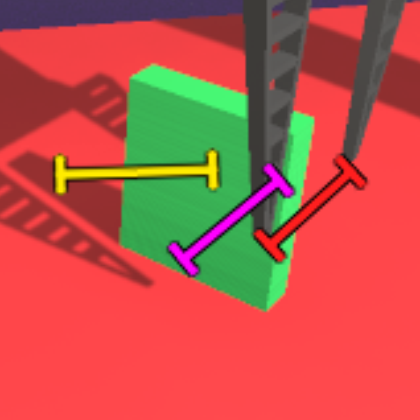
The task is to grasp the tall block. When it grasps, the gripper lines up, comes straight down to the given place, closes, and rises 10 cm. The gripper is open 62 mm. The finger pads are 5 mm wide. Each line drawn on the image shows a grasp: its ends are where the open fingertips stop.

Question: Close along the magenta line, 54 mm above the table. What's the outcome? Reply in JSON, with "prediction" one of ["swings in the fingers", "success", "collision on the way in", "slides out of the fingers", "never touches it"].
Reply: {"prediction": "collision on the way in"}
